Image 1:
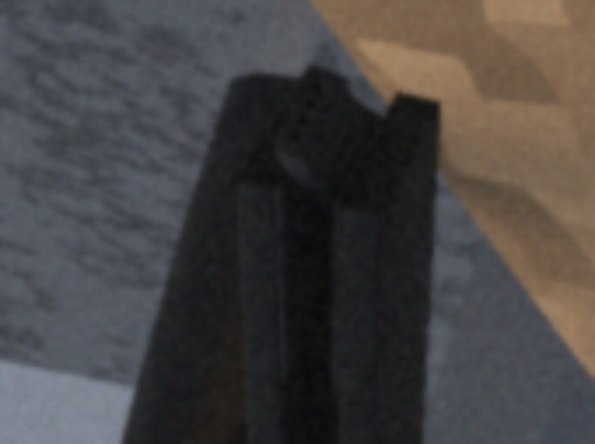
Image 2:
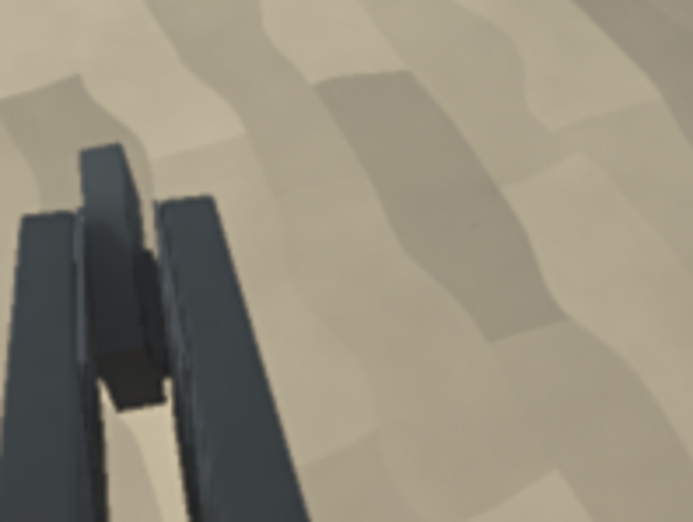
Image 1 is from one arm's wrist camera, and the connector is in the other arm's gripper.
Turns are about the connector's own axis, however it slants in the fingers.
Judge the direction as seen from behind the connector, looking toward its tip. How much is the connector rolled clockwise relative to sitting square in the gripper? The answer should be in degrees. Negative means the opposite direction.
-8
